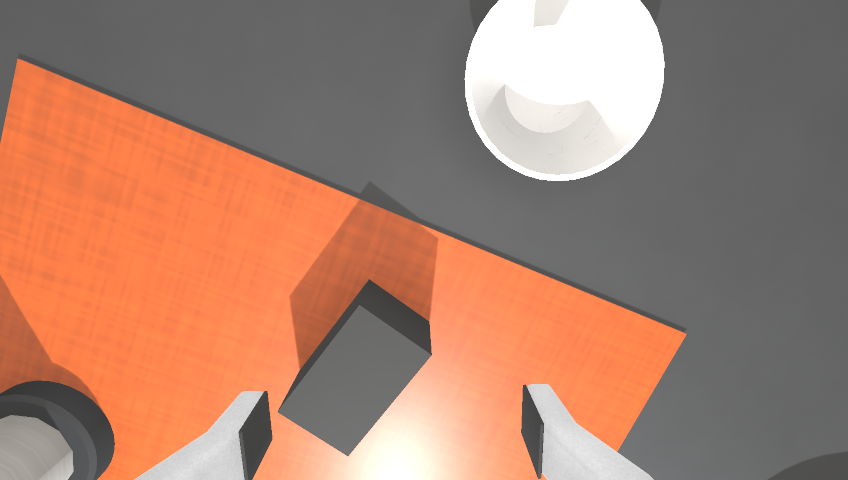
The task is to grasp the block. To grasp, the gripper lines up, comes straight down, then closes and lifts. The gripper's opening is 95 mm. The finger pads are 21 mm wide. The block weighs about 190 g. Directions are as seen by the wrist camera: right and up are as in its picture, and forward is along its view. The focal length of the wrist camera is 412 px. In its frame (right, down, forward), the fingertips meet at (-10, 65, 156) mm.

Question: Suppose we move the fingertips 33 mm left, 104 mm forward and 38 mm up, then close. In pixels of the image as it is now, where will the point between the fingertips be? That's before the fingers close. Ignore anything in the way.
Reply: (355, 282)

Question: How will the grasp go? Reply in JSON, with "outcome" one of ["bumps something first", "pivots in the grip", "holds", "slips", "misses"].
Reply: {"outcome": "slips"}
